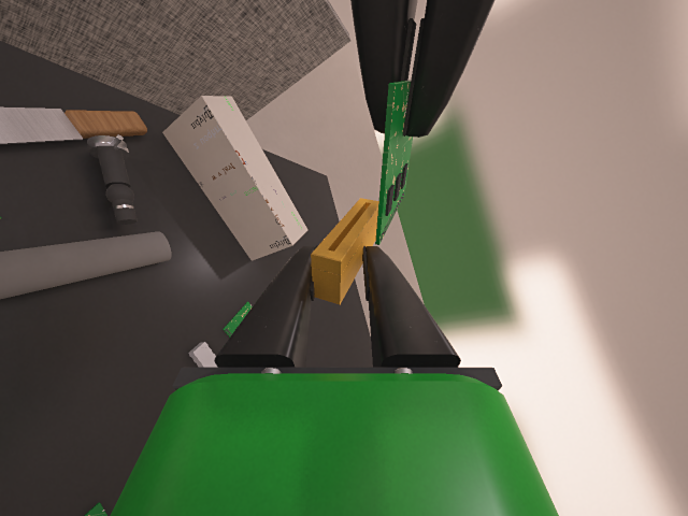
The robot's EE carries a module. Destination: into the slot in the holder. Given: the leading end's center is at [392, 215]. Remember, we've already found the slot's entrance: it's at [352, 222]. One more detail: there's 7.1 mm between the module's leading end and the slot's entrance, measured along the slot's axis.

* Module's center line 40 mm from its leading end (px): [404, 114]
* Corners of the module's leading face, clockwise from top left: [401, 195], [404, 195], [379, 244], [375, 243]
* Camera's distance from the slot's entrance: 12.3 cm
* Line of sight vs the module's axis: 64°
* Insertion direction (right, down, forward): [-0.03, 0.81, 0.58]
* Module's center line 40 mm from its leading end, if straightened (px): [408, 114]
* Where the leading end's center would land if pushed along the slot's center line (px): [390, 229]
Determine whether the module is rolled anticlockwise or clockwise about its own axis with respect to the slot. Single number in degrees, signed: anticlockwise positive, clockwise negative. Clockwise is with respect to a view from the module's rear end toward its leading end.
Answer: 0
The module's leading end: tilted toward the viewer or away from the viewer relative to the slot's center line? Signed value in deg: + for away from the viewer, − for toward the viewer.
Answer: 1
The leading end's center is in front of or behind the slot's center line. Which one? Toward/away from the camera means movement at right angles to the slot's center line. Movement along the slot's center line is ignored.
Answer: In front
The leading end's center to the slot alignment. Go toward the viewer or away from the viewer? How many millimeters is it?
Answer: Away, 3.5 mm
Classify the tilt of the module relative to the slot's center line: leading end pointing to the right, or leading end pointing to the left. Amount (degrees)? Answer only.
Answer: Right, 2°
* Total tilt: 2°
